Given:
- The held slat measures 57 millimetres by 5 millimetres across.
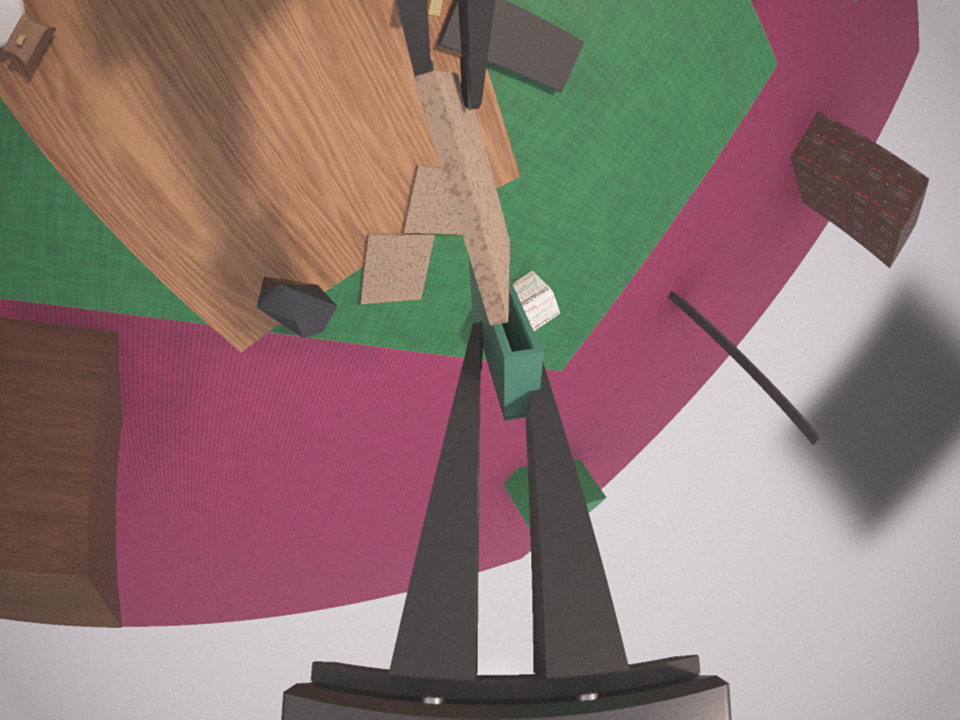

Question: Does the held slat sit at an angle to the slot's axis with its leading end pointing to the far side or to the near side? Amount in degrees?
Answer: Near side, 5.5 deg

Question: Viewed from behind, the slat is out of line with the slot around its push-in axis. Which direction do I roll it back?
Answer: Counterclockwise

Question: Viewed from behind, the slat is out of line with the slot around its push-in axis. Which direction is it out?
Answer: Clockwise

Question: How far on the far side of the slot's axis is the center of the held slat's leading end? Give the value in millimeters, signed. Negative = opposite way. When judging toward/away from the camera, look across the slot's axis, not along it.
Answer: -3.5

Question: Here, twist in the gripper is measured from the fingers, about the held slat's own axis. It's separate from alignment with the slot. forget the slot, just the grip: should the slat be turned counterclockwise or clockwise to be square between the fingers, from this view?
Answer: counterclockwise

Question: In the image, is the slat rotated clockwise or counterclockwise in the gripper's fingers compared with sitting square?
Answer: clockwise

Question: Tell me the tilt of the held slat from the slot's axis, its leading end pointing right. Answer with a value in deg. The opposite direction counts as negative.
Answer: 12.9

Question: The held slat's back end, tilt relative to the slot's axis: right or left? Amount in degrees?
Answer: Left, 12.9 deg
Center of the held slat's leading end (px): (501, 275)
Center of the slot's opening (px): (499, 294)
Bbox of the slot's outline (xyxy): [476, 253, 531, 350]
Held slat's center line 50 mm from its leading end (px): (459, 126)
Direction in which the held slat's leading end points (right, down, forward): [0.26, 0.76, 0.60]
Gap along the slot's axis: 9.7 mm
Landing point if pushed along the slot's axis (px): (502, 299)
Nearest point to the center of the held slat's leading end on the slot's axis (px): (499, 270)
